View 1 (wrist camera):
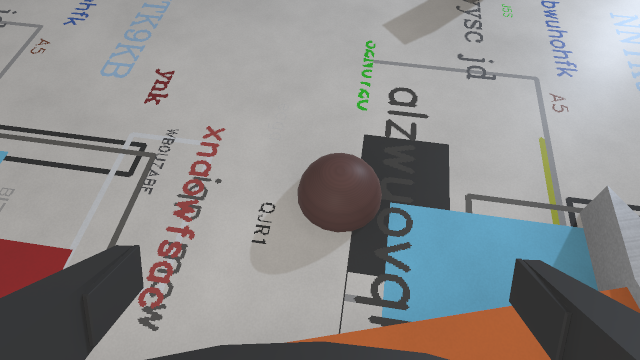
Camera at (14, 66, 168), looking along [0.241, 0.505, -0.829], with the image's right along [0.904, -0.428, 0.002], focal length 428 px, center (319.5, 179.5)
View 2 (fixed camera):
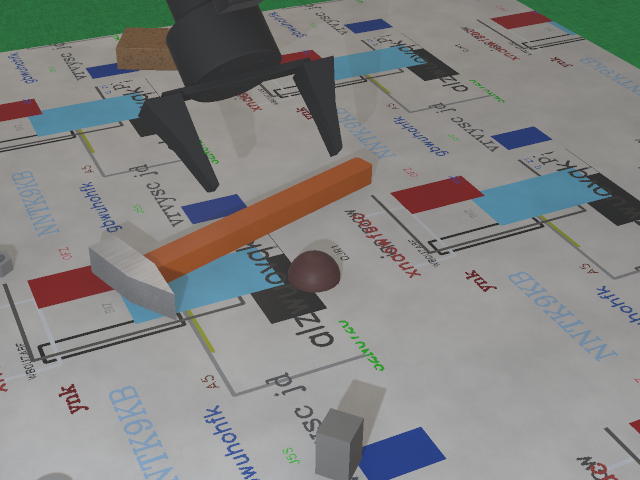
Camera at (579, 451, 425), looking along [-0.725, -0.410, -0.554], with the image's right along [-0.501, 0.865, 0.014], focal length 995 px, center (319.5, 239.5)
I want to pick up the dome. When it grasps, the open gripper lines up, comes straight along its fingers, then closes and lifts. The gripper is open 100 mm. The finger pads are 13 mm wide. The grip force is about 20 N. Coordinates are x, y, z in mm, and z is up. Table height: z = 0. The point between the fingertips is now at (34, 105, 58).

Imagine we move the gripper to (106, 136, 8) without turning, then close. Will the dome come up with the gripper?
No.
